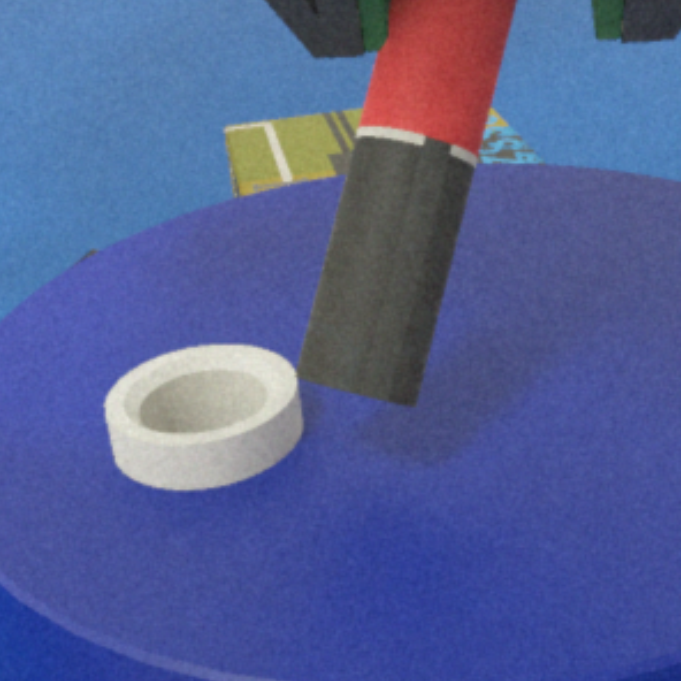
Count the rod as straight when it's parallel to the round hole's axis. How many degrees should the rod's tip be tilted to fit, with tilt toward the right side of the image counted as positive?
22°
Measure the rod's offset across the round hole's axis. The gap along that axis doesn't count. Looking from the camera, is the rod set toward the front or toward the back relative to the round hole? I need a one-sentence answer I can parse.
It is set toward the front.
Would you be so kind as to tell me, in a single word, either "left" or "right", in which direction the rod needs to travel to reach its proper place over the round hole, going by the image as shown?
left
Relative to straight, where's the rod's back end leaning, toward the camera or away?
It's leaning away from the camera.
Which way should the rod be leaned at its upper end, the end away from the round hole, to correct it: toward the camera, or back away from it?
Toward the camera
